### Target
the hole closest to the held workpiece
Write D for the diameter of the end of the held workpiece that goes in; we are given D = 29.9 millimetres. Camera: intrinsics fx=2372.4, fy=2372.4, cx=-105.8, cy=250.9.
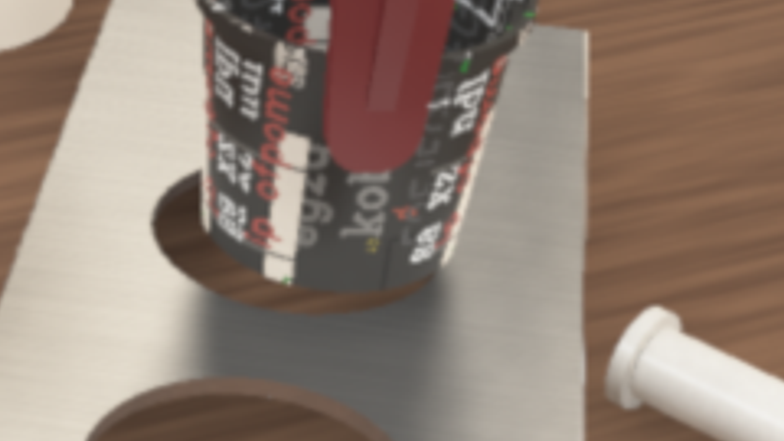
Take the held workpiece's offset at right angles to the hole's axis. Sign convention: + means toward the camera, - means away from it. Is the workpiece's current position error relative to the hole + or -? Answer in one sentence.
The error is +.

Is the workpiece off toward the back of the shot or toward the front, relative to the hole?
Toward the front

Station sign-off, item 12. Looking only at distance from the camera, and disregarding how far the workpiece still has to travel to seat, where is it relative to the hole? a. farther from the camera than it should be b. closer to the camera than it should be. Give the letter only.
b

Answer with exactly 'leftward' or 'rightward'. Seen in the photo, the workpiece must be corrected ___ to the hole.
leftward

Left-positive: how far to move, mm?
3.6 mm
